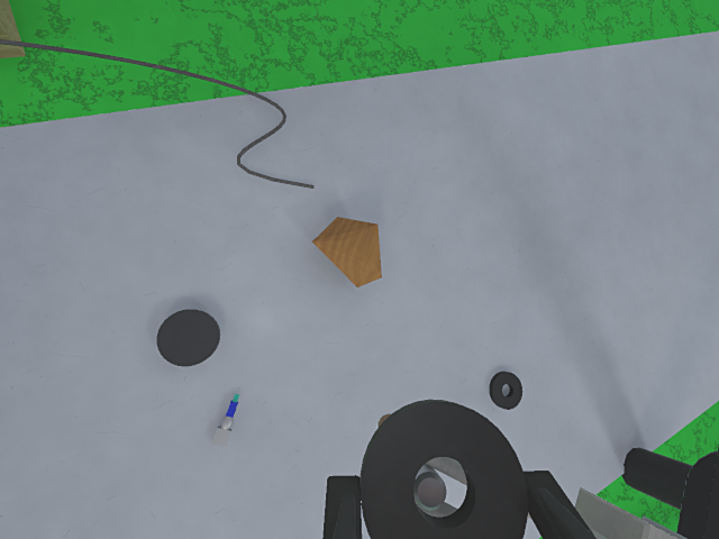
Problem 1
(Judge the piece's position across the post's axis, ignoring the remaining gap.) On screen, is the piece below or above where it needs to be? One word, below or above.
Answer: above
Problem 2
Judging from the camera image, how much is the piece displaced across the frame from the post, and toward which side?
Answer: 2 mm toward the right
